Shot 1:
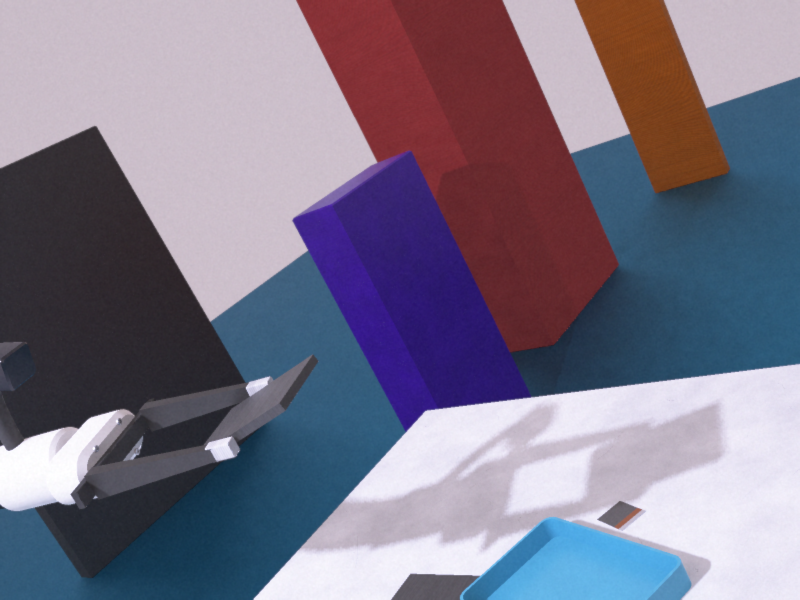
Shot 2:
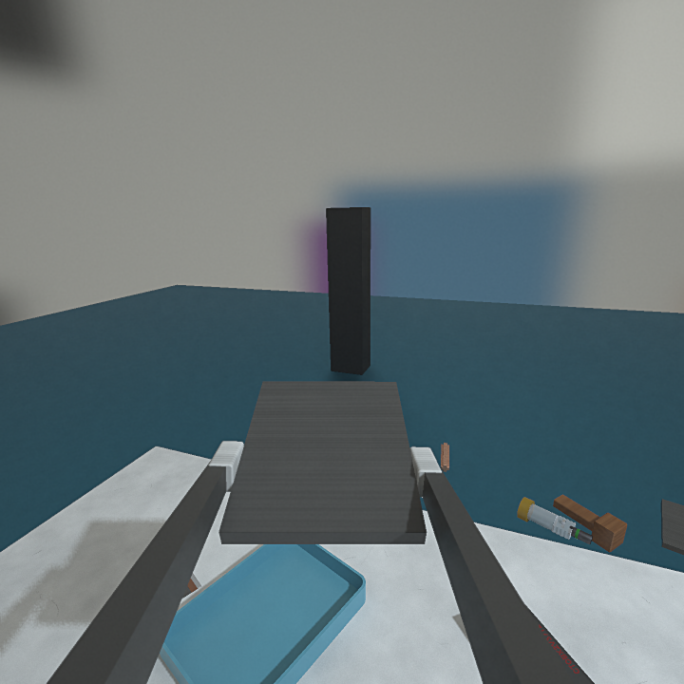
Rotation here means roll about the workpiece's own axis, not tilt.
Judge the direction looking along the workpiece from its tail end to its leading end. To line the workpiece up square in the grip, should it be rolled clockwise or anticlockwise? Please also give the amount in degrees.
clockwise, 3°
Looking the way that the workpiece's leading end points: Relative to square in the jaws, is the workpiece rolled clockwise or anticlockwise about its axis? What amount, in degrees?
anticlockwise, 3°
